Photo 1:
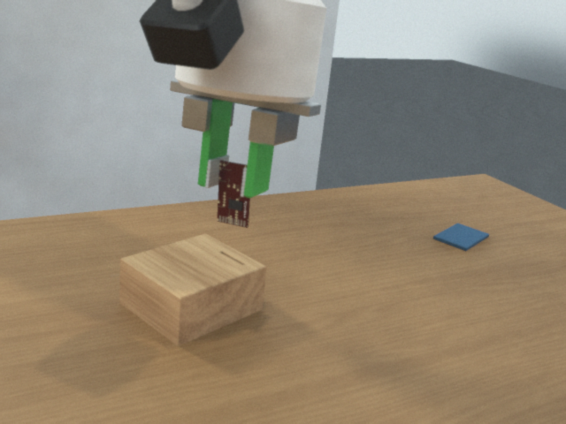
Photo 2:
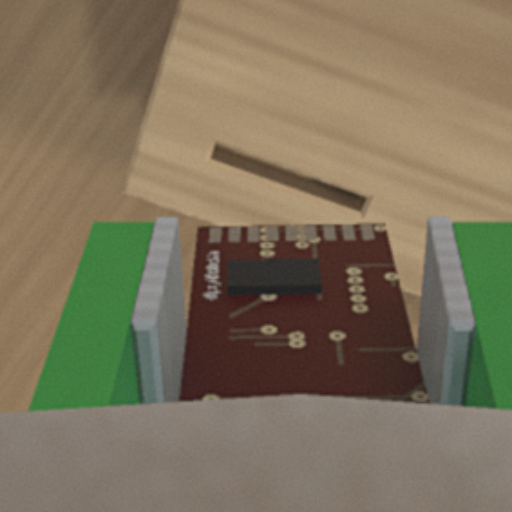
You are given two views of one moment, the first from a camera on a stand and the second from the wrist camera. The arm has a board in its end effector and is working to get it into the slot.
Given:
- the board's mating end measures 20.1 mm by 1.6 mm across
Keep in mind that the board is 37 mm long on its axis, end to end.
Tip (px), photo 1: (232, 224)
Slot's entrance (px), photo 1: (232, 257)
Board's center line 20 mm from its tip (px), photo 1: (234, 191)
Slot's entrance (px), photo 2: (288, 179)
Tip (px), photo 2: (291, 231)
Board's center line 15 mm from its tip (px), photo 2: (295, 299)
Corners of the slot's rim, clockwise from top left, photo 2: (215, 144), (367, 199), (360, 214), (209, 160)
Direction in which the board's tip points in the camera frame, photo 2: [-0.01, -0.55, 0.84]
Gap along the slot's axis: 23 mm
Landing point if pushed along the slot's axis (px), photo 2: (295, 161)
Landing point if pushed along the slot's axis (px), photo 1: (229, 258)

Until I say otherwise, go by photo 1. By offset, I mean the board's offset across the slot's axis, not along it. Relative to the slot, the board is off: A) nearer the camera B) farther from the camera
A

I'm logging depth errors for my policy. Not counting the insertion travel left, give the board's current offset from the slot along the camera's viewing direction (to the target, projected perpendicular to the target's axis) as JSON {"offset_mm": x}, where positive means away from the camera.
{"offset_mm": -2}

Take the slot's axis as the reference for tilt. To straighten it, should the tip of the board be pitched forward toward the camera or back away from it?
The tip should be pitched back away from the camera.

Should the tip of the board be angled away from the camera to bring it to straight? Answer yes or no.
yes

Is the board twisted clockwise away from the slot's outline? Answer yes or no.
No

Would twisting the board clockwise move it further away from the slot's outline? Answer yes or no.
No

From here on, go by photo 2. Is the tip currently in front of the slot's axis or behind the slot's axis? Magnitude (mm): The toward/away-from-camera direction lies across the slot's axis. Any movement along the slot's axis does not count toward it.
2 mm in front

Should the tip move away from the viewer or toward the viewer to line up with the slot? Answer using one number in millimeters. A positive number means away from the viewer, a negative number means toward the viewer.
+2
